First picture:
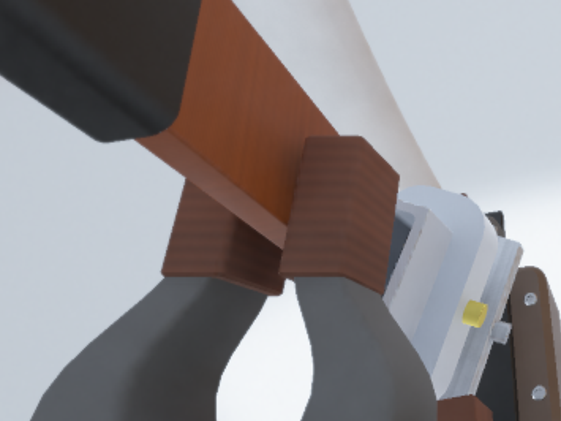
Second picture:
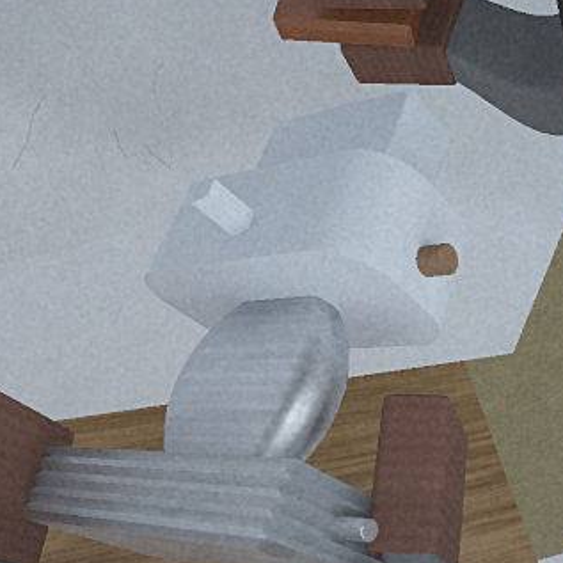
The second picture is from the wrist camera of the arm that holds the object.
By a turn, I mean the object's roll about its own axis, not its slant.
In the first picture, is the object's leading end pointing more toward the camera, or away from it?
toward

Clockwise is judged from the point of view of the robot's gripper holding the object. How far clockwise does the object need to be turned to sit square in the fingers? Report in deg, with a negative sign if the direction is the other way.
+25.3

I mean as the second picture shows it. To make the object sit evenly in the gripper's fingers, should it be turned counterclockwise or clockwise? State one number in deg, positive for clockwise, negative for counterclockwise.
+25.3
